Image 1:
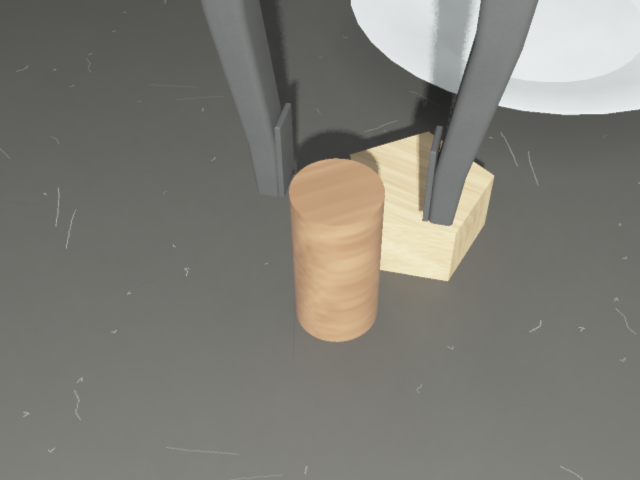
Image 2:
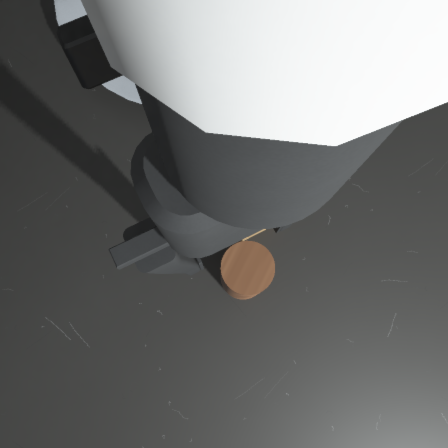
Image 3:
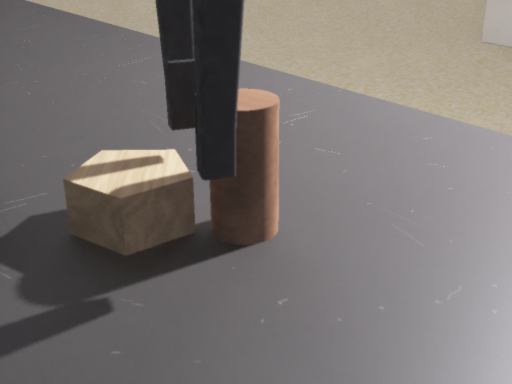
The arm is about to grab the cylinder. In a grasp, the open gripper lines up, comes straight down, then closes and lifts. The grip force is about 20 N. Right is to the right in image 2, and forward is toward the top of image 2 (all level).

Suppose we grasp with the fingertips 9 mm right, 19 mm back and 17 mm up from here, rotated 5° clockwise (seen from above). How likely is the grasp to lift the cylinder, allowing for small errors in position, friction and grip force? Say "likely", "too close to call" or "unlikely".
likely
